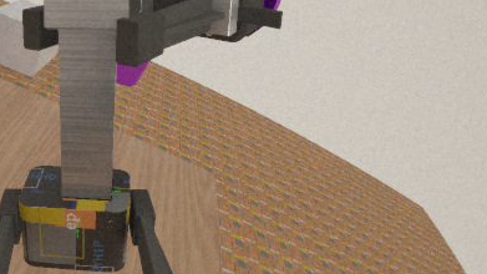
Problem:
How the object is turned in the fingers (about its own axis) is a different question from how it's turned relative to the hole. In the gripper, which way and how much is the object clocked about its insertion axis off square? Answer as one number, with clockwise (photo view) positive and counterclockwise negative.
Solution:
-27.8°
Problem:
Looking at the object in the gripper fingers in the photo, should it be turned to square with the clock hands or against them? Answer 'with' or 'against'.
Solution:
with
